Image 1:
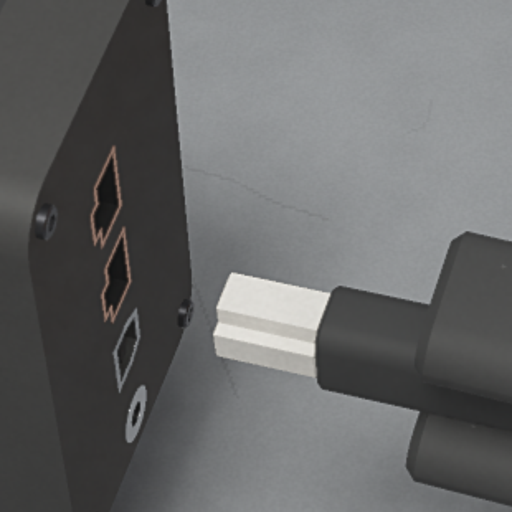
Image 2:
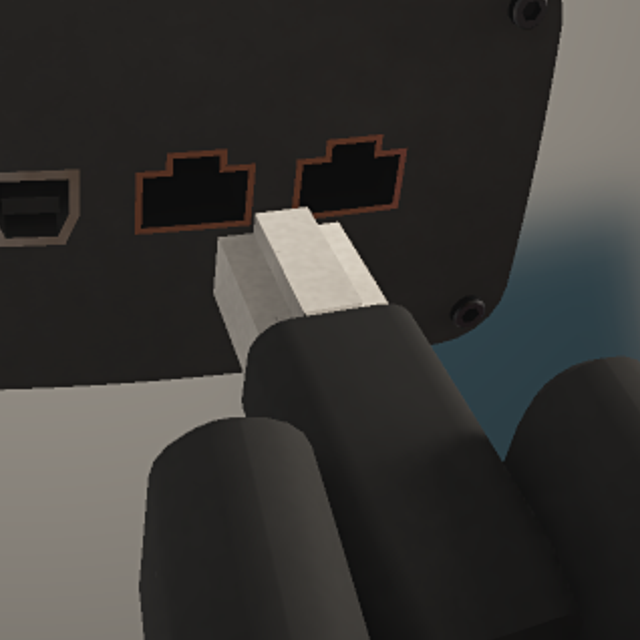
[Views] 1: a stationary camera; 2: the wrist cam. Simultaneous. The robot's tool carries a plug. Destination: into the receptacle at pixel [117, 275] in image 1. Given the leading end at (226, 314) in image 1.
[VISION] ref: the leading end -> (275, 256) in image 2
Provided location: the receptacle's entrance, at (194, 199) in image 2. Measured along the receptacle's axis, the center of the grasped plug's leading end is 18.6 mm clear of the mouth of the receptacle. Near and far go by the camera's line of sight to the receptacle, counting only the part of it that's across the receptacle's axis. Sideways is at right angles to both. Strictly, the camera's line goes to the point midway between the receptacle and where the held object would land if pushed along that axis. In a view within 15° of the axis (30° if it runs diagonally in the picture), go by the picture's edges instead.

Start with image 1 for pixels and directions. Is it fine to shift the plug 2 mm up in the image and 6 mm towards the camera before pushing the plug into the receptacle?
Not yet. That move goes the wrong way. Shift the plug 2 mm up in the image and 6 mm away from the camera. Then slide it straight in.
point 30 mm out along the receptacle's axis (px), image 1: (313, 321)
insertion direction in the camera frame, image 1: [-0.94, -0.23, 0.25]
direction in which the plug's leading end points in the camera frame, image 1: [-0.94, -0.21, 0.28]
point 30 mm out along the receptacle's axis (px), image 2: (255, 382)
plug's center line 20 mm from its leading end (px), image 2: (345, 400)
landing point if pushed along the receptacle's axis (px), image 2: (232, 157)
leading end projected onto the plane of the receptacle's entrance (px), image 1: (103, 285)
